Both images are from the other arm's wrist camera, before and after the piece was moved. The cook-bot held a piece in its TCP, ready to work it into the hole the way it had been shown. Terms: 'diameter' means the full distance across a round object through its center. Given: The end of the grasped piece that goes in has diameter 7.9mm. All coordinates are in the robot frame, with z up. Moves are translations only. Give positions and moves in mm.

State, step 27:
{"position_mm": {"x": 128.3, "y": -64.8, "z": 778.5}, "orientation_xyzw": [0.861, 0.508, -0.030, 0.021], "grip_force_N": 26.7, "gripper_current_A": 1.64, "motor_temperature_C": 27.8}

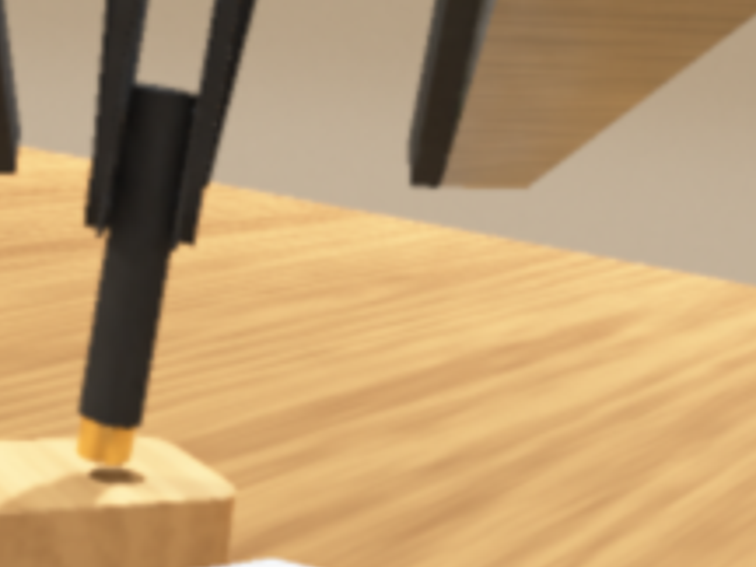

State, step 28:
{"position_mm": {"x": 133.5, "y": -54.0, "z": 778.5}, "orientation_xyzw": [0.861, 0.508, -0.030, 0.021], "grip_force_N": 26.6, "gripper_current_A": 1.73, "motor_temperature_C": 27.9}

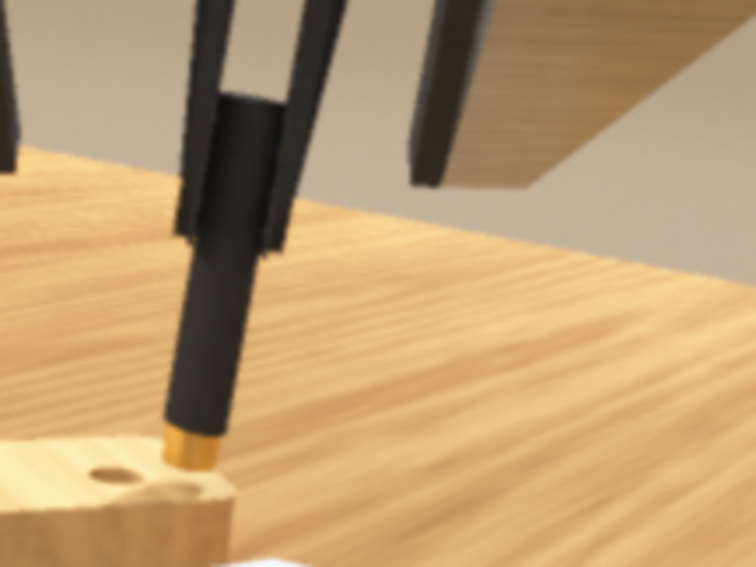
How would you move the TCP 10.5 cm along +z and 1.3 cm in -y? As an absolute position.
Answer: {"x": 133.5, "y": -67.0, "z": 883.5}
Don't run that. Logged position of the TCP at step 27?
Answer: {"x": 128.3, "y": -64.8, "z": 778.5}
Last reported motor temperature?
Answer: 27.9 C
